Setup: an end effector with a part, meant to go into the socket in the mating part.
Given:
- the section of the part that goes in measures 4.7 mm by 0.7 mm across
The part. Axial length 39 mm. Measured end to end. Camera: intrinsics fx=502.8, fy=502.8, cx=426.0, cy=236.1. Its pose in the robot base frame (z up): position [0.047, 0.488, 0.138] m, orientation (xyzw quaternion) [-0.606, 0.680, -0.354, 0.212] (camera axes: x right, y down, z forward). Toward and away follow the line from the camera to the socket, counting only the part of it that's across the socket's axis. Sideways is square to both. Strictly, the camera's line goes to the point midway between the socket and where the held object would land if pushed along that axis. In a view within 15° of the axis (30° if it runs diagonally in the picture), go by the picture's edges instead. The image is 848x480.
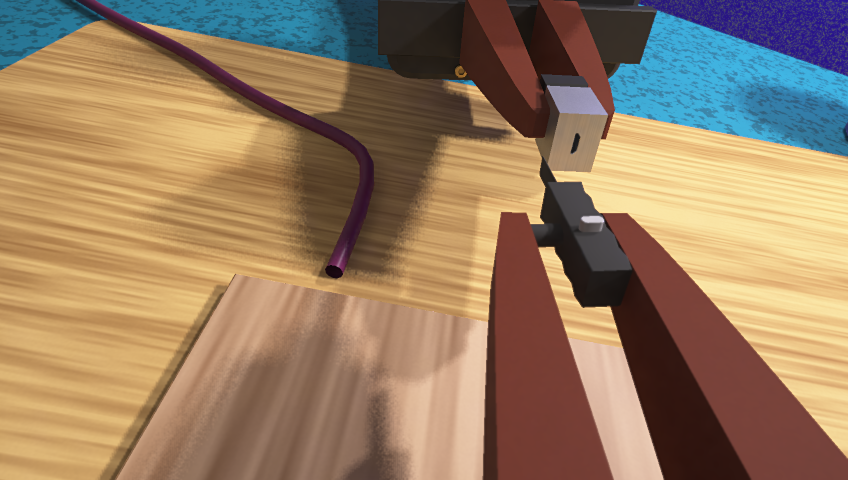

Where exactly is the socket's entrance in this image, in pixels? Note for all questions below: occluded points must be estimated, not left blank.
(575, 143)

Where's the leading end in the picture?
(542, 165)

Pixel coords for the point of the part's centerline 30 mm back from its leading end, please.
(587, 252)

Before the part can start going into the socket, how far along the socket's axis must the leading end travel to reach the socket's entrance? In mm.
8.4 mm

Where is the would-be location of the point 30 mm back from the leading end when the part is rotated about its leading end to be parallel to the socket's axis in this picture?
(575, 256)

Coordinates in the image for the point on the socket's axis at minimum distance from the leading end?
(585, 162)

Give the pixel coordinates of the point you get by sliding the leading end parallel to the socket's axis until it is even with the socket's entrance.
(535, 146)

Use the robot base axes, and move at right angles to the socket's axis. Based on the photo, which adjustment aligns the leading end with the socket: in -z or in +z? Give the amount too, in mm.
+z, 1.8 mm

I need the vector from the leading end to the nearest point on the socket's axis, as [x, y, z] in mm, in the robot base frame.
[-1.5, -9.0, 1.8]

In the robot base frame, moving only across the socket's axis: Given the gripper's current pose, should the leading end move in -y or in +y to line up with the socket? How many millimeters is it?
-y, 9.0 mm

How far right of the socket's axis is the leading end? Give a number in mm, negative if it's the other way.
-8.4

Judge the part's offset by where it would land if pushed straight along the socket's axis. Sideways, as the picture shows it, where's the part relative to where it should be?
Too far left

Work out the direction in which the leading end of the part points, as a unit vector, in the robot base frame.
[0.99, -0.11, -0.08]

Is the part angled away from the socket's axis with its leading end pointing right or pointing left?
Left

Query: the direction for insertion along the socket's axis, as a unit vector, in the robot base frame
[0.98, -0.17, -0.04]

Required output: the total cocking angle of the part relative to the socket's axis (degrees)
4°
